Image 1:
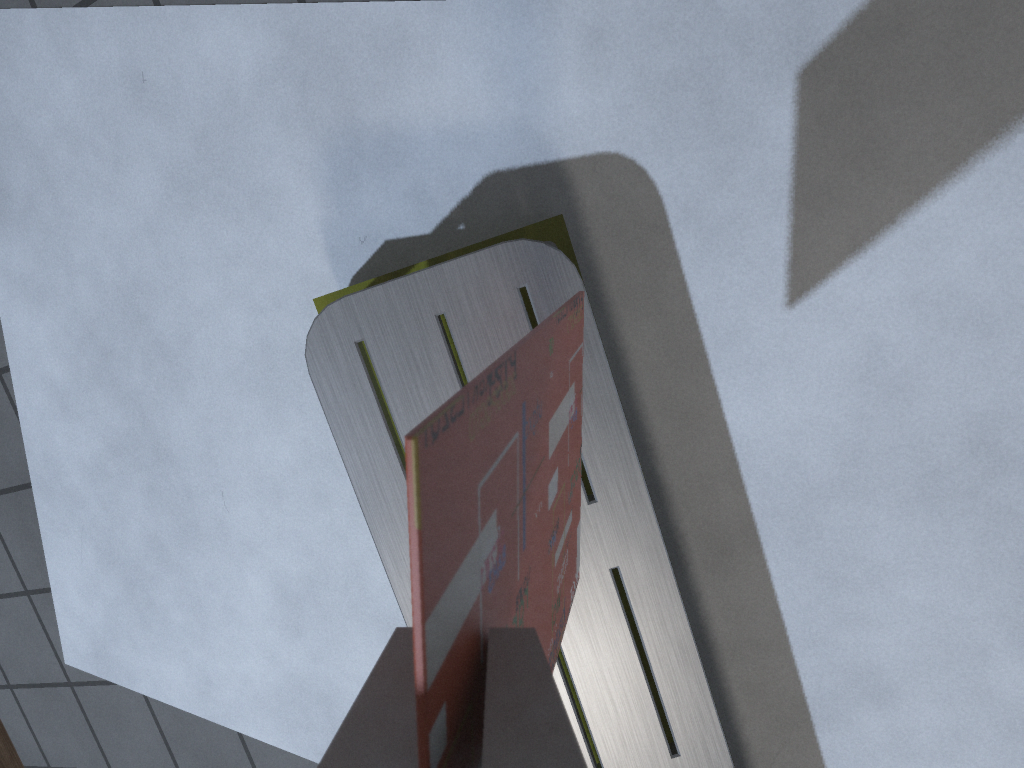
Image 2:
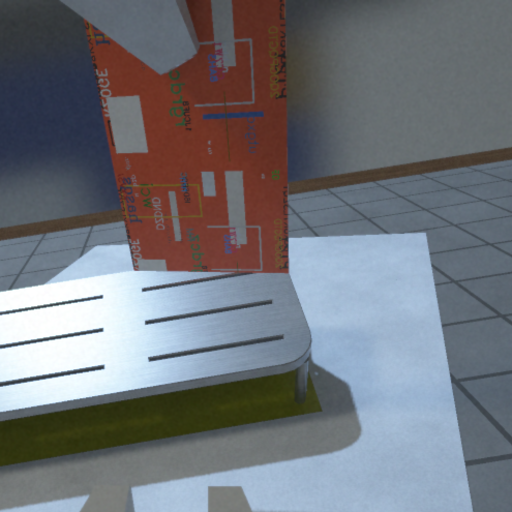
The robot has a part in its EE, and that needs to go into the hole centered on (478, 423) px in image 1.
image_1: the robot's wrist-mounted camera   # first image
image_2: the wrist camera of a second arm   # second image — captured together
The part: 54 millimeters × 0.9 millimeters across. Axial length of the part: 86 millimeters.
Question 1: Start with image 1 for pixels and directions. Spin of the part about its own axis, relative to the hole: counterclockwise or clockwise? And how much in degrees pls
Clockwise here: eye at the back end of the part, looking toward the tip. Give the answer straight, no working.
18° clockwise
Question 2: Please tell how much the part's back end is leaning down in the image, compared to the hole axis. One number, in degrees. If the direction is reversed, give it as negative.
3
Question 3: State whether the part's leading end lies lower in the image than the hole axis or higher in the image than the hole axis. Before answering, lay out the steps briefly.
Tip at (579, 440), hole at (478, 423)
Gap along the axis ≈ 43.5 mm
Pushed straight in, it lands at (565, 394)
Its miss has a component of 29.5 px up in the image
Scale that way ≈ 4.09 px/mm
Offset = 29.5 / 4.09 = 7.2 mm
So: higher
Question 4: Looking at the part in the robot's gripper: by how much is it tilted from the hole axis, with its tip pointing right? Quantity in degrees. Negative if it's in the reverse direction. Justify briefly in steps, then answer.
Tip at (579, 440)
50 mm back along its center line: (524, 566)
If it were straight, that would be at (613, 551)
The difference has a component of 88.5 px left
At about 8.59 px/mm, that's 88.5 / 8.59 = 10.3 mm
Its back end leans asin(10.3 / 50) = 12° that way, so its tip points right
So: 12
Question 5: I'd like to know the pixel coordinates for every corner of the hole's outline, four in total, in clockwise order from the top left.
(438, 319), (444, 316), (516, 522), (510, 524)
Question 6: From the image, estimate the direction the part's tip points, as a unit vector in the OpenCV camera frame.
[0.22, -0.23, 0.95]
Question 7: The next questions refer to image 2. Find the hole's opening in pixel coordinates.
(209, 312)
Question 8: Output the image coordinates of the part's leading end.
(209, 271)
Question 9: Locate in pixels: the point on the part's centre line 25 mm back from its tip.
(201, 203)
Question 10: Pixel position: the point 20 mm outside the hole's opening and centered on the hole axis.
(205, 278)
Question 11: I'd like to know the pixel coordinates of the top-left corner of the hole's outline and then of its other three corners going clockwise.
(147, 320), (270, 300), (270, 303), (147, 323)
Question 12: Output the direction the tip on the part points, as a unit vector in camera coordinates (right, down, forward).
[0.11, 0.82, 0.57]
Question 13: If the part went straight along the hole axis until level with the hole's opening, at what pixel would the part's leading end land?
(218, 351)
